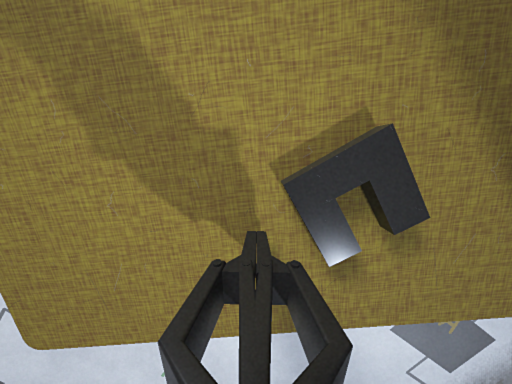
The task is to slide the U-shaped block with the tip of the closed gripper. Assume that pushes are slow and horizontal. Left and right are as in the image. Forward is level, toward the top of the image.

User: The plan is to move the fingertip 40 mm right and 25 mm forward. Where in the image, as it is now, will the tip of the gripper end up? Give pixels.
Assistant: (313, 212)

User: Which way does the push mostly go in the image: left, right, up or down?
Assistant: right

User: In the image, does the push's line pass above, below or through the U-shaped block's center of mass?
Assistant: Through it

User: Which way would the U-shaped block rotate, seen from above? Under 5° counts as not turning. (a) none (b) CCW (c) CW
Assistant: a

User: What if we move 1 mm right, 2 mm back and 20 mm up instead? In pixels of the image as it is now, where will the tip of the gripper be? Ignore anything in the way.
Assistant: (257, 262)

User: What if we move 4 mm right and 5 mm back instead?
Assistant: (262, 250)
